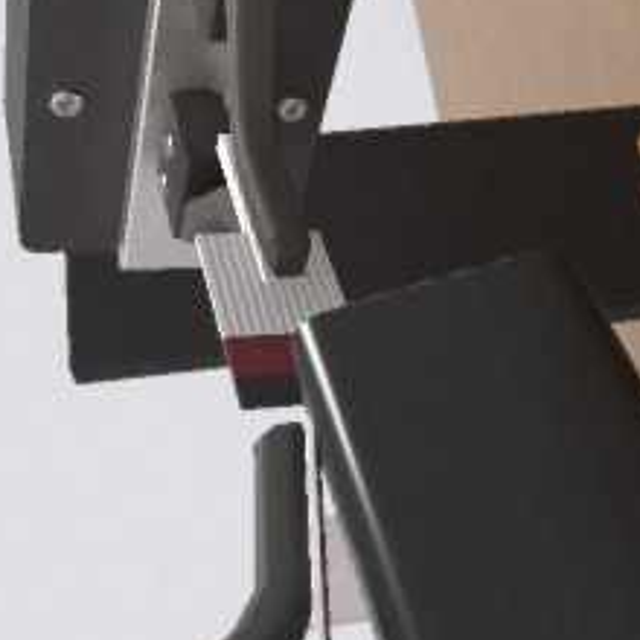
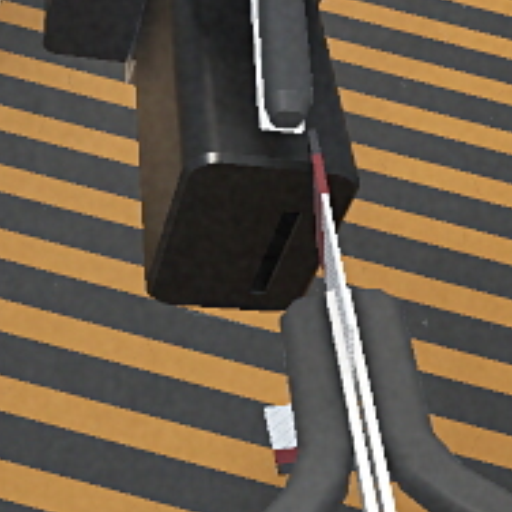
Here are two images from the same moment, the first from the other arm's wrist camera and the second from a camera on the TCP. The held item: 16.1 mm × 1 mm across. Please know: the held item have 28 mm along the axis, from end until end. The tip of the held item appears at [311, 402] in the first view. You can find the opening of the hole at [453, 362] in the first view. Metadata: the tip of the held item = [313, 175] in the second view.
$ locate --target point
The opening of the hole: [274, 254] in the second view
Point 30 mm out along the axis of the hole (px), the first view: [377, 189]
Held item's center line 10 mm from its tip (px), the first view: [290, 336]
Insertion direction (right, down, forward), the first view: [0.29, 0.69, -0.66]
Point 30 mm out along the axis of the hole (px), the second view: [305, 459]
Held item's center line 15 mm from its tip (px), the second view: [333, 272]
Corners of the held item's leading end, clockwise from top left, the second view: [307, 130], [315, 129], [319, 216], [312, 217]
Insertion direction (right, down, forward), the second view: [-0.09, -0.74, 0.66]
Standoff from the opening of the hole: 0.0004 m
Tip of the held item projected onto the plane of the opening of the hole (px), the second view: [313, 172]
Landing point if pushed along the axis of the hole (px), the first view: [312, 405]
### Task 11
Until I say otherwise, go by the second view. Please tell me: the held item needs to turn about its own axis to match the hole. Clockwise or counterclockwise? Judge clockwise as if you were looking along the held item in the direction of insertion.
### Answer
Clockwise
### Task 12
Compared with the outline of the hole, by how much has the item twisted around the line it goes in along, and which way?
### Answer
Anticlockwise, 20°.
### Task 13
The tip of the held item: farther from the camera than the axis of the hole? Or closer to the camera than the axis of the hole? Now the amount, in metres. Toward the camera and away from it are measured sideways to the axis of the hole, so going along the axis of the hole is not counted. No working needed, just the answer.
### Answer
0.0152 m closer
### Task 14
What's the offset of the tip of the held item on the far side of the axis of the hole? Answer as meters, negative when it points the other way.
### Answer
-0.0152
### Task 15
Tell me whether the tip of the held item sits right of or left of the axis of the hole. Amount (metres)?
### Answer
0.0067 m right
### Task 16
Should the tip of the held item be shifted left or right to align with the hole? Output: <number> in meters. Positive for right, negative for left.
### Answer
-0.0067
